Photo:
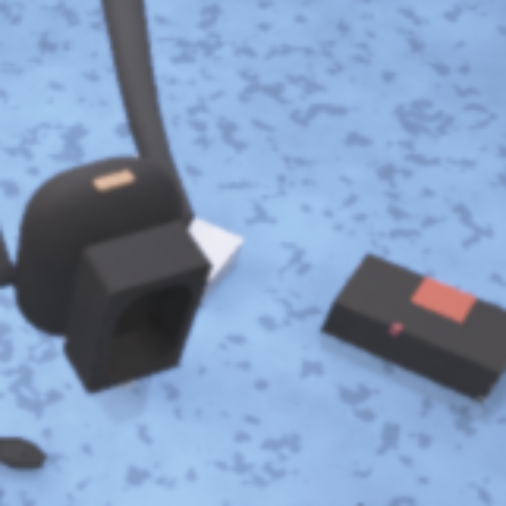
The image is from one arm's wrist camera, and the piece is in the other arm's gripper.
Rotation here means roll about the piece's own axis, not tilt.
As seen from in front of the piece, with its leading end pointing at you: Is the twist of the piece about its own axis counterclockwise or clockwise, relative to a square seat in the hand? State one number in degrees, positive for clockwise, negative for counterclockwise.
6
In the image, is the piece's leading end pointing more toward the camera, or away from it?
Toward
